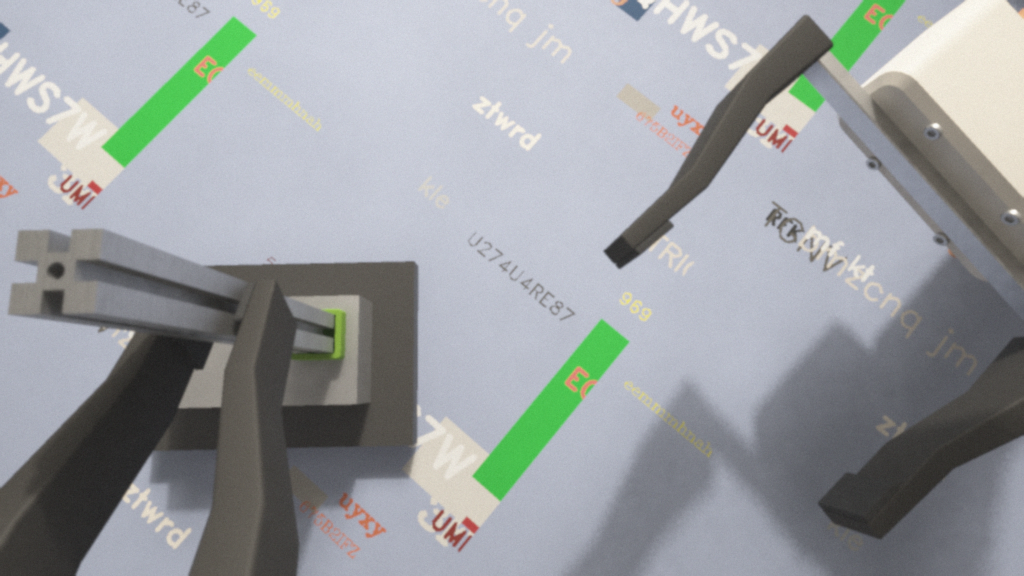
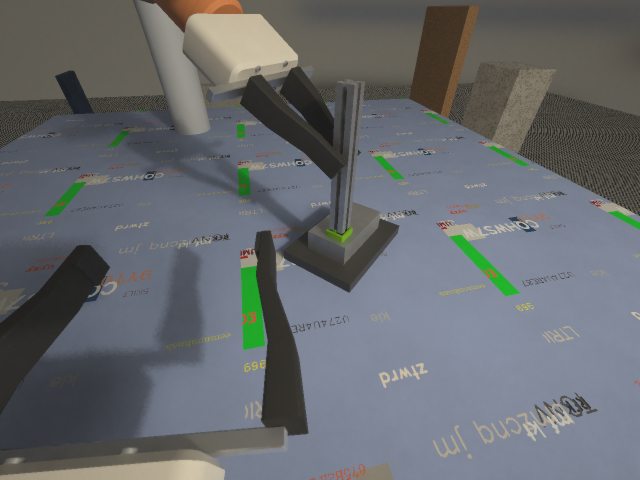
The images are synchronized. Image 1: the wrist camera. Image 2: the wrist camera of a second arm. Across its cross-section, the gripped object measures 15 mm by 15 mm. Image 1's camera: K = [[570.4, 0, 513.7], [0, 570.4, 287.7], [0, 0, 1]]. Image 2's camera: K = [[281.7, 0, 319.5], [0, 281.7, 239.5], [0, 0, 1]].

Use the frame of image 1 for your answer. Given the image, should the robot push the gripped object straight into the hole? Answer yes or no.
Yes. It's lined up and straight, so guide it straight in.
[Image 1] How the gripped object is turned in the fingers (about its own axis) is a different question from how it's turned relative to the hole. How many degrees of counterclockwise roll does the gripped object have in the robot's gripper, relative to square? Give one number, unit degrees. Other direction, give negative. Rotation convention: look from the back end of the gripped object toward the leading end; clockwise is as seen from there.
-3
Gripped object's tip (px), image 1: [314, 333]
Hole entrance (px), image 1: [315, 334]
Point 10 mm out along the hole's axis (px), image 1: [306, 332]
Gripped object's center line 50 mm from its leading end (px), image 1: [257, 319]
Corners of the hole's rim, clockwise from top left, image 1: [297, 315], [335, 314], [334, 353], [295, 354]
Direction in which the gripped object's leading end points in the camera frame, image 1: [0.01, 0.16, 0.99]
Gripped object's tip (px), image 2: [339, 227]
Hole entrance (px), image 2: [339, 228]
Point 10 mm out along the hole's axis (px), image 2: [340, 220]
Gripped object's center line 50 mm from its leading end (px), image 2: [343, 181]
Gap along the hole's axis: 1.3 mm
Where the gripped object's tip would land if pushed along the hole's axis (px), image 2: [339, 228]
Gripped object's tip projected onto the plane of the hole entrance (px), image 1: [315, 334]
